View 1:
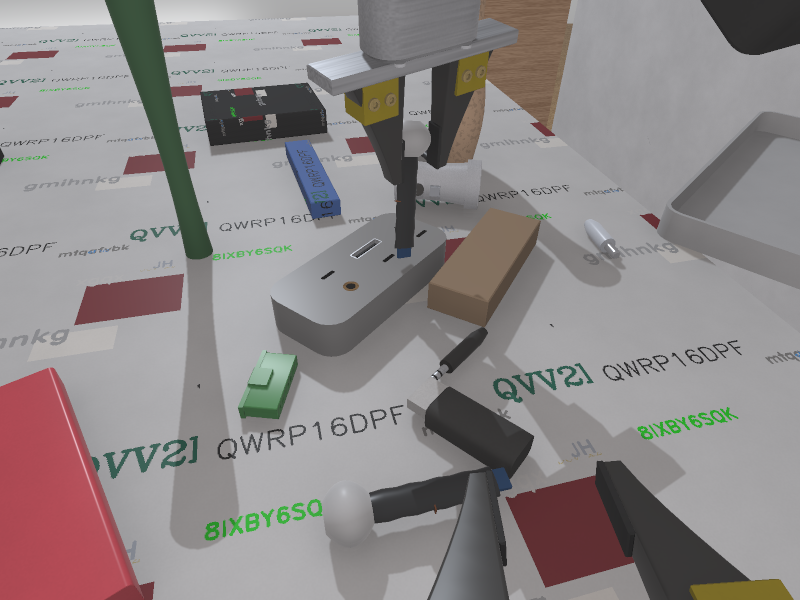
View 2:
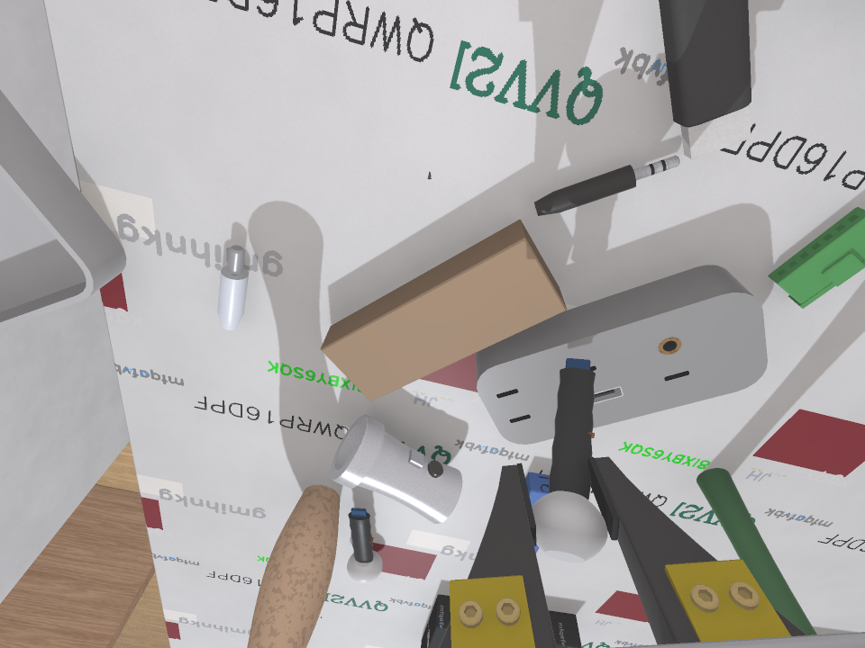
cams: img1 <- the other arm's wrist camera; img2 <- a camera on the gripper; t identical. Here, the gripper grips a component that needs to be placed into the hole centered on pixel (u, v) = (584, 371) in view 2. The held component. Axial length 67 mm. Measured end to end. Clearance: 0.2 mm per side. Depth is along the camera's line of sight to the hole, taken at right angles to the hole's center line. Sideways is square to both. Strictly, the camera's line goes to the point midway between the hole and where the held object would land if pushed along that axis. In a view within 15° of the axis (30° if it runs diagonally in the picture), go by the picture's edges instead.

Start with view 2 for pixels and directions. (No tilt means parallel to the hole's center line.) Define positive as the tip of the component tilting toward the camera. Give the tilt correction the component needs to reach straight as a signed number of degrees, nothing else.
-12

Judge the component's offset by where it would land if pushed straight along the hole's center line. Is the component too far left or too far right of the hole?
left

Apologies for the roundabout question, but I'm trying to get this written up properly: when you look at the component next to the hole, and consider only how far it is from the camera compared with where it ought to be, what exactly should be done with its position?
Move it farther from the camera

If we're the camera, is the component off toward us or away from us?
toward us

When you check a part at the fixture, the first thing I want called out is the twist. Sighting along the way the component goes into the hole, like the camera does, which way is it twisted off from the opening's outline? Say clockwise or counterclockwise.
clockwise

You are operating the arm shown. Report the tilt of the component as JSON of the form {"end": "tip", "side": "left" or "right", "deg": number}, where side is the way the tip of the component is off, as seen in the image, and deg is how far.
{"end": "tip", "side": "right", "deg": 17}

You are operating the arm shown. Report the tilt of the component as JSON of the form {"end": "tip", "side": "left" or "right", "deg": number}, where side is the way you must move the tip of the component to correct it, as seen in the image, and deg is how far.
{"end": "tip", "side": "left", "deg": 17}
